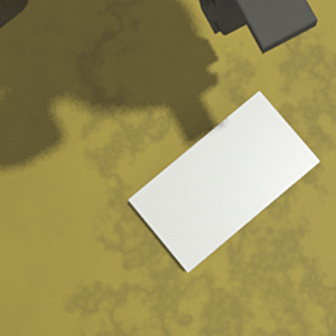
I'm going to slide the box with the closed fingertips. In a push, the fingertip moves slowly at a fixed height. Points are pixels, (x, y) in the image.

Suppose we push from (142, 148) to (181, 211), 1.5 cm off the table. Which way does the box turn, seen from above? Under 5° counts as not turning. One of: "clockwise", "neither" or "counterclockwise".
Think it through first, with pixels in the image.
In the image, it goes mostly down.
The center of mass is at (225, 182).
The push's line passes left of the center of mass.
Pushing down, left of the center of mass, turns it counterclockwise.
Answer: counterclockwise
